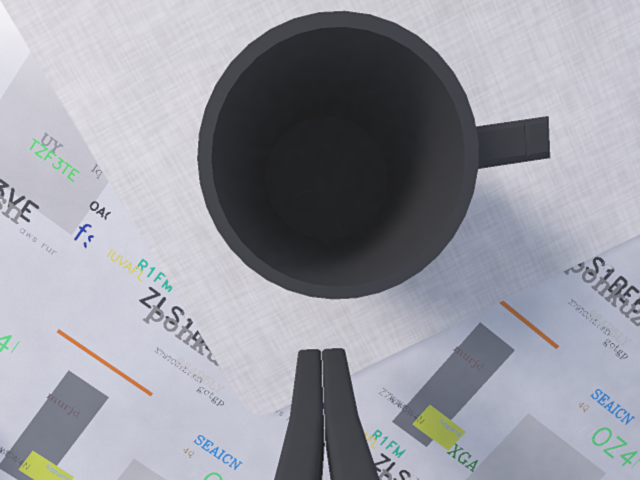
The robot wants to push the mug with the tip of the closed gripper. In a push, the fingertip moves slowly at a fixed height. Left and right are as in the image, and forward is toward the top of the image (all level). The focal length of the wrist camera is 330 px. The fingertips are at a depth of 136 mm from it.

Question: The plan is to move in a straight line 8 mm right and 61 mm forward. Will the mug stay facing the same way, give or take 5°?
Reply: Yes.

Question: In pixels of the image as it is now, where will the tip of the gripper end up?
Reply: (342, 218)

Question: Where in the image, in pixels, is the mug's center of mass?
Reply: (345, 173)

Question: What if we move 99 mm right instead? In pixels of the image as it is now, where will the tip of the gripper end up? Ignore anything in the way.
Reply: (561, 365)

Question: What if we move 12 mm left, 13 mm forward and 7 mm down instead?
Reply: (293, 329)

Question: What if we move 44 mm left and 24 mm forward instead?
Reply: (211, 310)

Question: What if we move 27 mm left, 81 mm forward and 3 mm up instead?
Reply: (249, 165)
